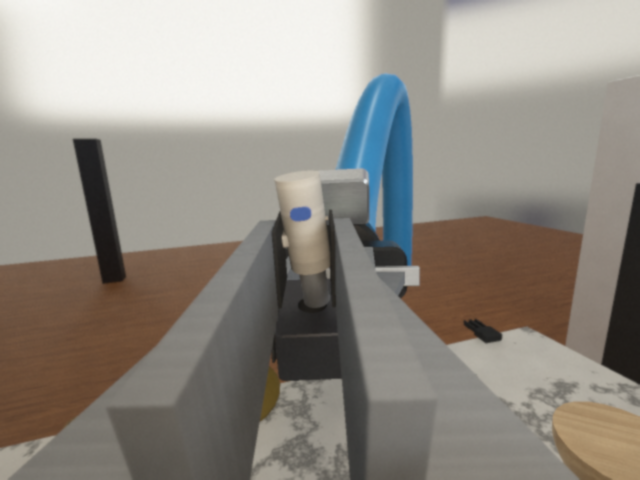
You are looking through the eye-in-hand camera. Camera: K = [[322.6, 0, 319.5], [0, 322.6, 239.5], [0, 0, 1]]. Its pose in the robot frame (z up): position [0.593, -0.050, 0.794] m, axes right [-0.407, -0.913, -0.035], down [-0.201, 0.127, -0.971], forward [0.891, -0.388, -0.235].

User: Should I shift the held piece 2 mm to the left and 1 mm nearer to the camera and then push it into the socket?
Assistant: Not yet. Tilt the held piece's back end 6° to the right, pivoting on its tip. Then make that move, and slide it straight in.
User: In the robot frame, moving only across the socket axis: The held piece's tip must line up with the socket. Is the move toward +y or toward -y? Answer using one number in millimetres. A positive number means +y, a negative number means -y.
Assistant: 2
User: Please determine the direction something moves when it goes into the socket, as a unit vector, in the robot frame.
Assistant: [0.13, -0.05, -0.99]
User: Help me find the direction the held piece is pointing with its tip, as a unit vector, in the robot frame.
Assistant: [0.10, -0.15, -0.98]
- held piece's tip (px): (317, 300)
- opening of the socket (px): (312, 304)
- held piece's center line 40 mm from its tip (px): (298, 182)
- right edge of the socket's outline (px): (327, 303)
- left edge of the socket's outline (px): (297, 305)
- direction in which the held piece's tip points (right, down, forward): [0.13, 0.91, 0.38]
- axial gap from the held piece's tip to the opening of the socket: 1 mm
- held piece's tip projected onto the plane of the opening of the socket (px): (317, 303)
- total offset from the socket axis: 2 mm
